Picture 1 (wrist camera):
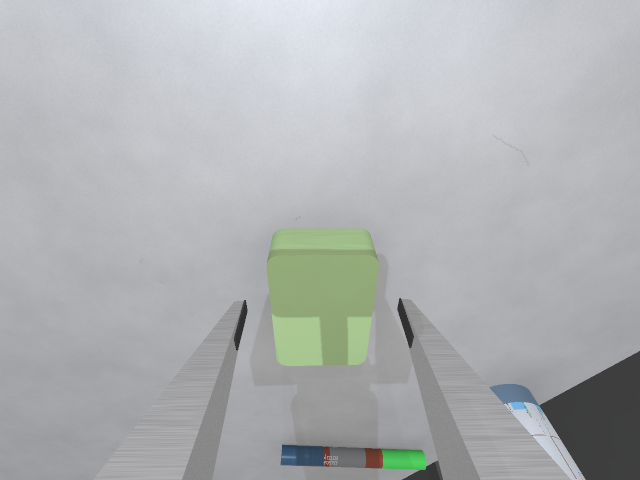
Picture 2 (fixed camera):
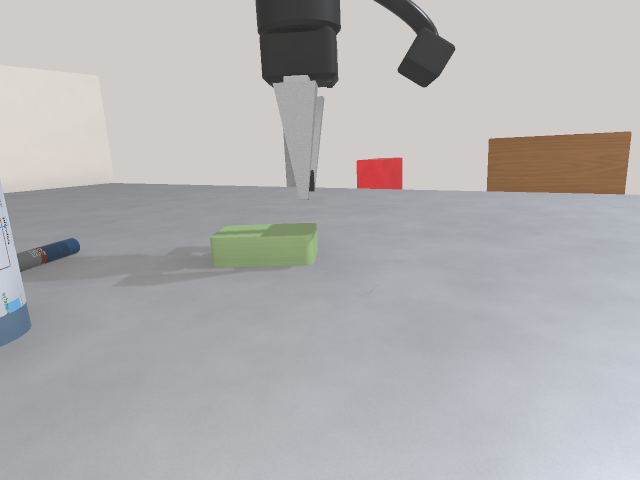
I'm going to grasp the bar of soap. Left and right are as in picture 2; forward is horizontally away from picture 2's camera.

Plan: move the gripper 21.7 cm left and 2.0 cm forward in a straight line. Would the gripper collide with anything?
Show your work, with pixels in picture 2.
Path of the gripper's tip: (308, 195) to (67, 204)
Height above the table: 5.3 cm to 5.3 cm
Nothing is in the way.
Answer: No
